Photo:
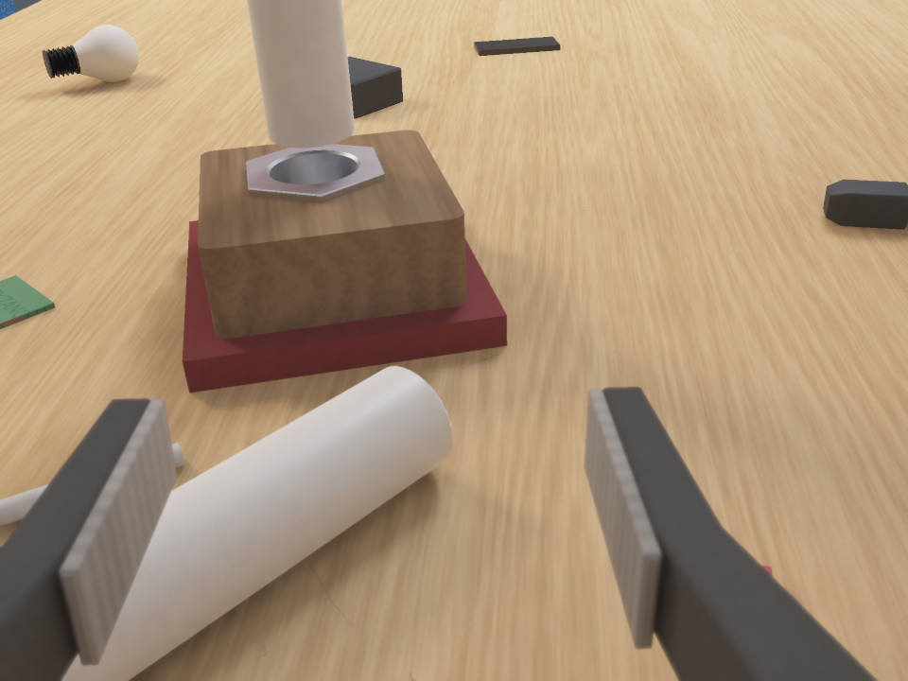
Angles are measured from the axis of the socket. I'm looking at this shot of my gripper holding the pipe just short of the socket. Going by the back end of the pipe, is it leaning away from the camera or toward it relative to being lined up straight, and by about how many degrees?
Toward the camera, 2°
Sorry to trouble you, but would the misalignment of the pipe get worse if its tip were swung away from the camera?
Yes
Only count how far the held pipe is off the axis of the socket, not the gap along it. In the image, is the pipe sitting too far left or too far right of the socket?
Right
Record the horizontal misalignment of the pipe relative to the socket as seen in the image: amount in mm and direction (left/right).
0.8 mm right
